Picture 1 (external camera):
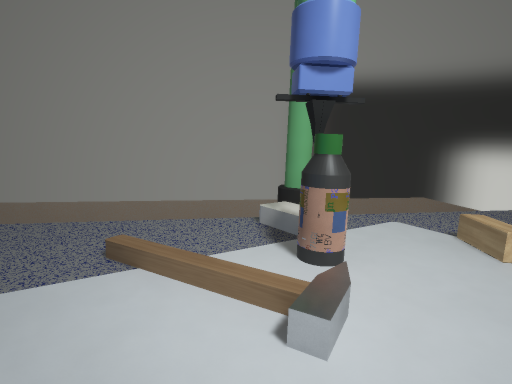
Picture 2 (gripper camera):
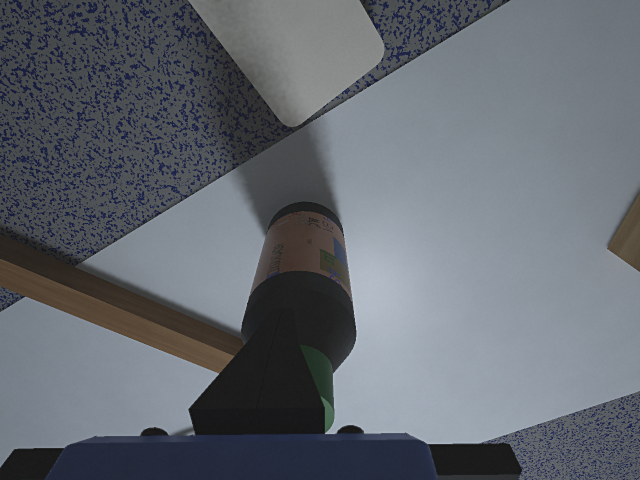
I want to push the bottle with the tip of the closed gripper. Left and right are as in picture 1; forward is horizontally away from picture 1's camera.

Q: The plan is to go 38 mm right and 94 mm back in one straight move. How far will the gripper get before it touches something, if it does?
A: About 16 mm
